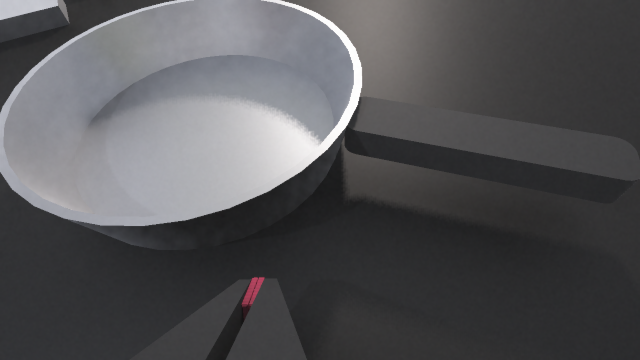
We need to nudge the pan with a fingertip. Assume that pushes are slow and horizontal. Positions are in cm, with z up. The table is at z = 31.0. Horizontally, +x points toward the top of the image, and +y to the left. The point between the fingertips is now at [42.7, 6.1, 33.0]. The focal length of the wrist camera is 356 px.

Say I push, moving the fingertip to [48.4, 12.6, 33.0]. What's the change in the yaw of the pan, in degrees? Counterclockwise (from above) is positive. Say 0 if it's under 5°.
-29
